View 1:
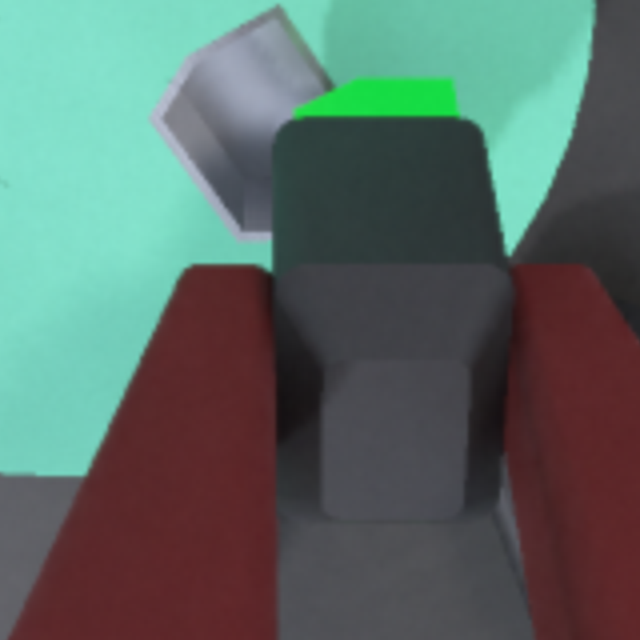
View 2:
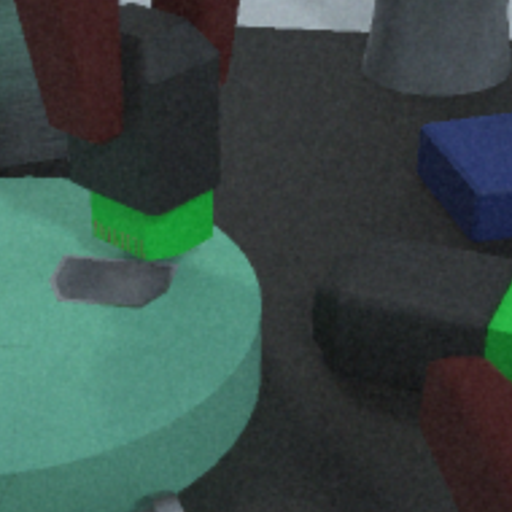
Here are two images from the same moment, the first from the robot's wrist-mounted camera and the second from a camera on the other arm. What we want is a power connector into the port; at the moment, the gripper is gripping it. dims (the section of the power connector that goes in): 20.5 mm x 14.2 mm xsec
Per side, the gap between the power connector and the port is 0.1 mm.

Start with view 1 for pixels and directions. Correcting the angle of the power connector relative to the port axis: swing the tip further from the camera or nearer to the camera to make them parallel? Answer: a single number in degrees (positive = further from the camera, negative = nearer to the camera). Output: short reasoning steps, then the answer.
Tip at (370, 178)
30 mm back along its center line: (386, 354)
If it were straight, that would be at (386, 357)
The difference has a component of 3.0 px nearer to the camera
At about 10.42 px/mm, that's 3.0 / 10.42 = 0.3 mm
Its back end leans asin(0.3 / 30) = 1° that way, so its tip points further from the camera
=> -1
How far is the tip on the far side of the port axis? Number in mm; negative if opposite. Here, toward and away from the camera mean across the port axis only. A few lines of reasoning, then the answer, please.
View 1: tip at (370, 178), port at (267, 140)
View 2: tip at (146, 234), port at (109, 281)
Let g be the gap along the axis, d the offset away from view 1's camera, and s the offset to the right in view 1
s ≈ 9.3 mm
In view 1 it looks 3.6 mm out along the axis: 0.47 g + 0.88 d - 0.04 s = 3.6
In view 2 it looks 8.3 mm out along the axis: 0.85 g - 0.37 d + 0.37 s = 8.3
Solving: g = 6.2 mm, d = 1.2 mm
=> 1.2
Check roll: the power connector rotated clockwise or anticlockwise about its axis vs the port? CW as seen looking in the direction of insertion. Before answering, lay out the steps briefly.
Across its tip, its midline runs from (293, 178) to (448, 178)
Matched to the port, that would run from (304, 214) to (438, 141)
So it's rolled about 32° clockwise
=> Clockwise
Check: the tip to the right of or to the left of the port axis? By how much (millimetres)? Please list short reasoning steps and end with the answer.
Tip at (370, 178), port at (267, 140)
Gap along the axis ≈ 6.2 mm
Pushed straight in, it lands at (367, 146)
Its miss has a component of 99.2 px to the right
Scale that way ≈ 10.65 px/mm
Offset = 99.2 / 10.65 = 9.3 mm
=> Right, 9.3 mm
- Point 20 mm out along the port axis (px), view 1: (269, 248)
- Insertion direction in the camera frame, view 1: [0.00, -0.51, 0.86]
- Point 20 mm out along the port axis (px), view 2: (104, 186)
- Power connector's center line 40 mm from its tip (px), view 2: (137, 31)
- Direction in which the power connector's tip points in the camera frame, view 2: [0.10, 0.83, 0.55]
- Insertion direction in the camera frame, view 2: [0.10, 0.83, 0.55]
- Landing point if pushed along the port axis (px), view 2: (147, 263)
